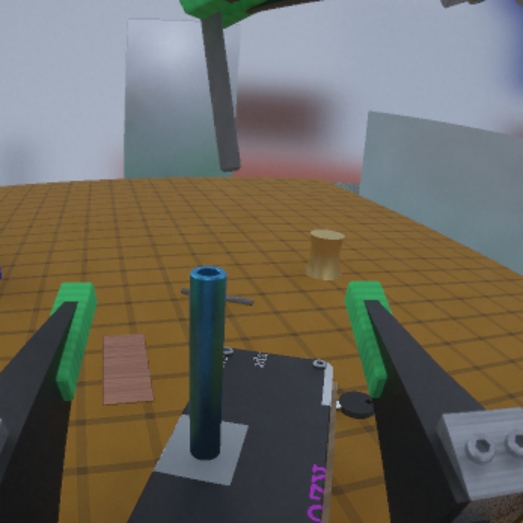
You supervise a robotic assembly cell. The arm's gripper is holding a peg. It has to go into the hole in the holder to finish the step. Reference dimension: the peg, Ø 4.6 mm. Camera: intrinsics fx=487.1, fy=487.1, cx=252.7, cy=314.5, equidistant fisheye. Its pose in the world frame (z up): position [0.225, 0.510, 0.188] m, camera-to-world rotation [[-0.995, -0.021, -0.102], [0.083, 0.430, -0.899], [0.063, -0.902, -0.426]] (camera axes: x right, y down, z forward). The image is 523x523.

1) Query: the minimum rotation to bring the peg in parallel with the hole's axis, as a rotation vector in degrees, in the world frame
[-9, -10, 0]

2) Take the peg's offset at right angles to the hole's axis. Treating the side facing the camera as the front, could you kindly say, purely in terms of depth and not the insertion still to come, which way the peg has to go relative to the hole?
Toward the back

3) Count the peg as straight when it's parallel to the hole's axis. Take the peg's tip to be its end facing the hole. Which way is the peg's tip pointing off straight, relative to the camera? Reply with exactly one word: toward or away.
toward

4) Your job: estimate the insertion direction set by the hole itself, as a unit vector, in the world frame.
[0.00, 0.00, -1.00]

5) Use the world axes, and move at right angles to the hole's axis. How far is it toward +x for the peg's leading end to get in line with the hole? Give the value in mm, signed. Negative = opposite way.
+4.1

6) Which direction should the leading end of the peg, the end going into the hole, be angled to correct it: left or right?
left

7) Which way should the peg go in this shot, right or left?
It should go left.

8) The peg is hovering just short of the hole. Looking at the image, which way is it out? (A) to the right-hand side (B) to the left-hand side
A

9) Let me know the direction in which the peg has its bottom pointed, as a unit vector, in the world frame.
[-0.17, 0.16, -0.97]
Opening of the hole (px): [208, 271]
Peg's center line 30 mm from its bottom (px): [213, 41]
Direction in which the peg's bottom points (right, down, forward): [0.13, 0.95, 0.29]
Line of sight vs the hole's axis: 70°
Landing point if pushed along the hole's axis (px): [226, 275]
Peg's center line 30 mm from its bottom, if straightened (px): [239, 36]
